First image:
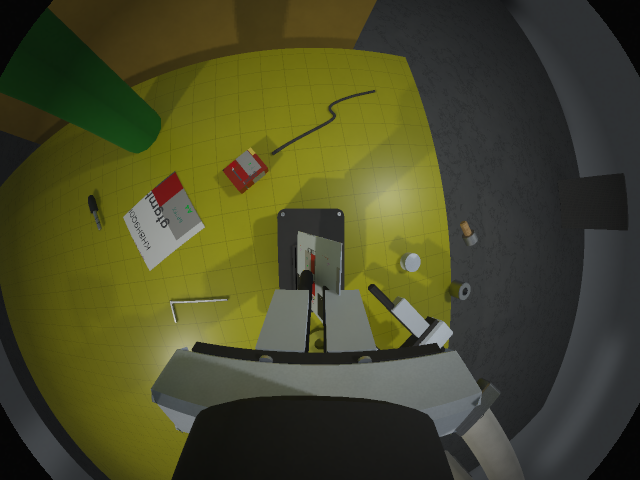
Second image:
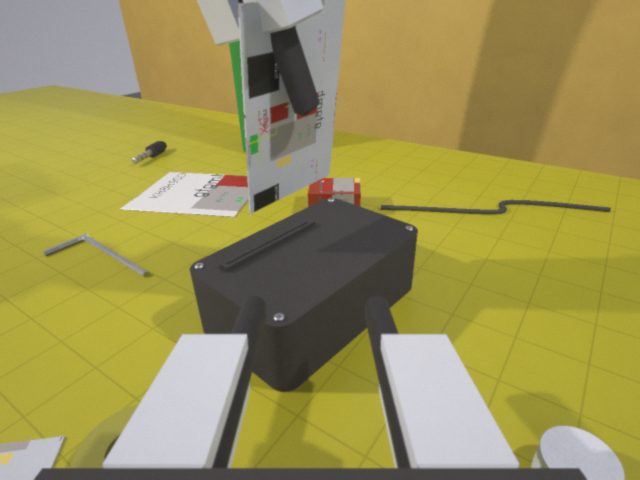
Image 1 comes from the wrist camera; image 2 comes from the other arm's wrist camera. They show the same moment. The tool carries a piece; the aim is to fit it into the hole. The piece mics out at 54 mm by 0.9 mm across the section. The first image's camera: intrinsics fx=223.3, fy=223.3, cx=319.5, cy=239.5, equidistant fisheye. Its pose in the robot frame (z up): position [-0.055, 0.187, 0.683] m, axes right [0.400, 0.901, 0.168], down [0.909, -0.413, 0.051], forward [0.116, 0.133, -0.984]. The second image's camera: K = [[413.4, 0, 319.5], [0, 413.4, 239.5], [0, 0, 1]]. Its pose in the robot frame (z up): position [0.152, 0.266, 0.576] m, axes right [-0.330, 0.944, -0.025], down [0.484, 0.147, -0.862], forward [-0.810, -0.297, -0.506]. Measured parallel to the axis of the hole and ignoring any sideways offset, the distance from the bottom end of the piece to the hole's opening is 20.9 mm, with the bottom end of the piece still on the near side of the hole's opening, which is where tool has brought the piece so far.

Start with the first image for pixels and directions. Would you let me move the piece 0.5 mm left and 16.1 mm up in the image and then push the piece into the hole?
No. That move goes the wrong way. Swing the piece's rear end 10.1° left and 3.3° up in the image, pivoting on its tip. Shift the piece 0.5 mm left and 16.1 mm down in the image. Then push it straight in.
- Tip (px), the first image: (298, 262)
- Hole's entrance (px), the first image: (296, 275)
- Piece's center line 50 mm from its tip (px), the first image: (316, 277)
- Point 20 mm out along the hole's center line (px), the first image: (297, 280)
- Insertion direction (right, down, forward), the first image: [-0.17, -0.05, 0.98]
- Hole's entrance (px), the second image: (270, 240)
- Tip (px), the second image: (292, 192)
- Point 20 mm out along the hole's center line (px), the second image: (267, 204)
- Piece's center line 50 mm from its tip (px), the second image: (295, 93)
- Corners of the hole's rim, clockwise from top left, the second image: (227, 262), (306, 221), (307, 222), (229, 263)
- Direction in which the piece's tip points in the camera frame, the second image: [-0.06, 0.77, 0.64]
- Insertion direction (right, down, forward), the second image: [0.03, 0.86, 0.51]
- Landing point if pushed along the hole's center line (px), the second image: (294, 229)
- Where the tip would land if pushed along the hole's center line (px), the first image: (296, 258)
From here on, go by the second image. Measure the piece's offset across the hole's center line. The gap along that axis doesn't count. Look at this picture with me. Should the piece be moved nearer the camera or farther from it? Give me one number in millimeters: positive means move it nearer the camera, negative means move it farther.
+10.0 mm
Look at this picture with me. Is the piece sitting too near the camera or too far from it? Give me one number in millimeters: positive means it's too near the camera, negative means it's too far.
-10.0 mm
